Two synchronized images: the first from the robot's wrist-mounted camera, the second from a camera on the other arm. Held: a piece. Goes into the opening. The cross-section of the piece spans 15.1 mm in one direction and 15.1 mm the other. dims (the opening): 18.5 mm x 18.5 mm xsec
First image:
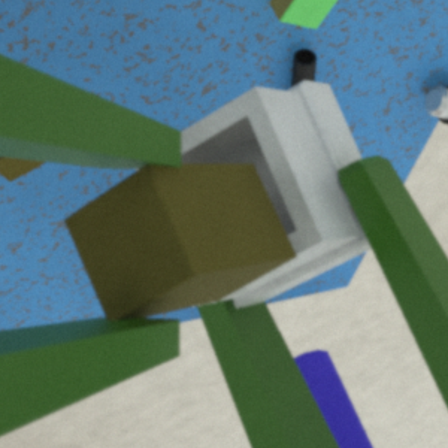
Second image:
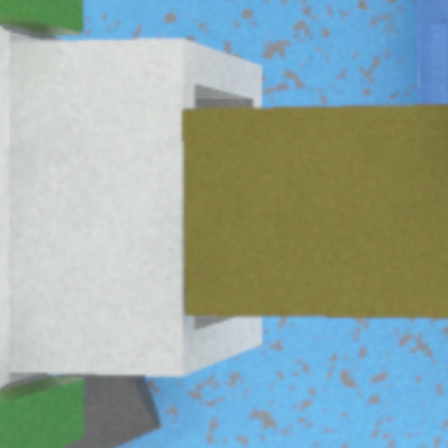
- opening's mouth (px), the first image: [222, 199]
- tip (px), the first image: [236, 233]
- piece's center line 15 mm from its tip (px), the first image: [178, 240]
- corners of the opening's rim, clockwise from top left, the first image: [154, 171], [247, 115], [296, 230], [199, 281]
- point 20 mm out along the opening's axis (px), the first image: [142, 204]
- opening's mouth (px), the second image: [225, 206]
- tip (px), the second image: [210, 207]
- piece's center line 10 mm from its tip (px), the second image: [337, 207]
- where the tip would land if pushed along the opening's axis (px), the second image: [207, 207]
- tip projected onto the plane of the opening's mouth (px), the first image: [237, 233]
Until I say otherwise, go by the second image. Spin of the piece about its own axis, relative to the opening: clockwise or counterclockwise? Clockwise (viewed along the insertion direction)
counterclockwise
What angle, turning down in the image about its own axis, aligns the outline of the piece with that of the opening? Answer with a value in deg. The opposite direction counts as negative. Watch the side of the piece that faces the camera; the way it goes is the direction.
-2
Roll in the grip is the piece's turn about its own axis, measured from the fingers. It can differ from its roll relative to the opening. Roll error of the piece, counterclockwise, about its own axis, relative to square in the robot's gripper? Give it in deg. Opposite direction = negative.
+27
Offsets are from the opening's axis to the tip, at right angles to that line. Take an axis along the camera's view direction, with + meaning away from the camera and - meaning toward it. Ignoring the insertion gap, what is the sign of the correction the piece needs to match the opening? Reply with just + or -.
+
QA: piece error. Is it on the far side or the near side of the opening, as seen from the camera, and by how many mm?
Near side, 5.5 mm
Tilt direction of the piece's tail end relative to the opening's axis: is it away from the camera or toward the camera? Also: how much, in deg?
0°
